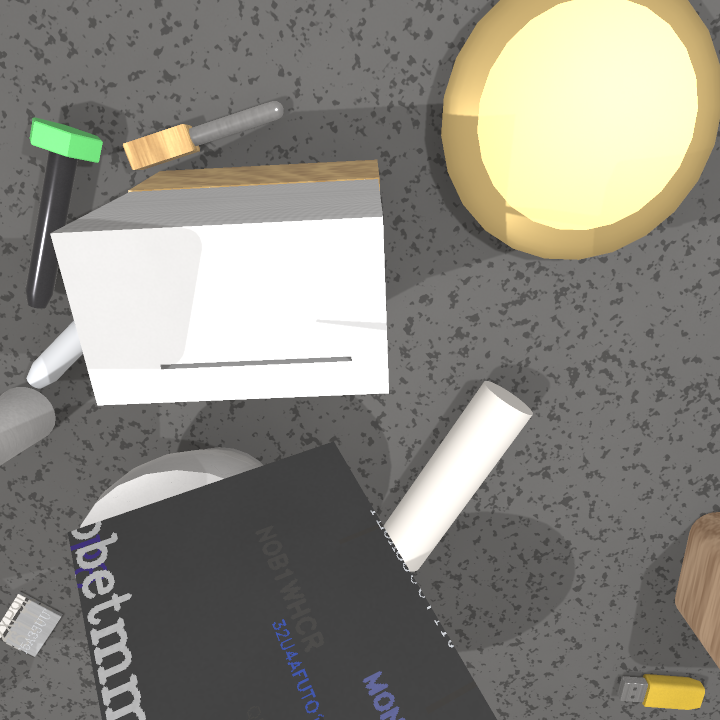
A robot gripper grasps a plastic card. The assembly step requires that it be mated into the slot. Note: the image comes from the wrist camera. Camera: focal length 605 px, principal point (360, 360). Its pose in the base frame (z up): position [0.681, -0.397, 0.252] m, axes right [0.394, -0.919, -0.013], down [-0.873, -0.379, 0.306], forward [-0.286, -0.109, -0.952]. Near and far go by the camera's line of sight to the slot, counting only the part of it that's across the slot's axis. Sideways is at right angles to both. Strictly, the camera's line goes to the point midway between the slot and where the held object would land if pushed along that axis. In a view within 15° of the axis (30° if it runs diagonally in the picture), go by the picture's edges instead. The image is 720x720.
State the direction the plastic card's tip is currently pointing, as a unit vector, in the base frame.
[0.20, 0.59, -0.78]

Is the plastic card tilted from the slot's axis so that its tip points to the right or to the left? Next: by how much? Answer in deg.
left, 33°

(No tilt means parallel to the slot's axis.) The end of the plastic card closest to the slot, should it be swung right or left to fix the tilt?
It should be swung right.

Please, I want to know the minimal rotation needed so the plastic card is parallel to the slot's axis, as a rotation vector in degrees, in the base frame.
[-33, 6, -4]

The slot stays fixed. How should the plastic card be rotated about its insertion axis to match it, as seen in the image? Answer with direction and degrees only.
counterclockwise 3 degrees

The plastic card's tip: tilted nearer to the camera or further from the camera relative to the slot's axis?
nearer

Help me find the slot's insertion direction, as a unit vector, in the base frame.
[0.12, 0.06, -0.99]

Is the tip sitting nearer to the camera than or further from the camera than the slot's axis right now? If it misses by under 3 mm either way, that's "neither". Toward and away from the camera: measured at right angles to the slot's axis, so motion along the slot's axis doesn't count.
neither
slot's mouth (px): (255, 362)
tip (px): (211, 483)
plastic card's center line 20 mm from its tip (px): (244, 568)
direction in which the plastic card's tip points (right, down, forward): [-0.45, -0.64, 0.62]
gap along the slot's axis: 56 mm
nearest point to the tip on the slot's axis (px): (211, 483)
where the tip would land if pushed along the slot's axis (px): (256, 362)
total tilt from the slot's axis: 33°
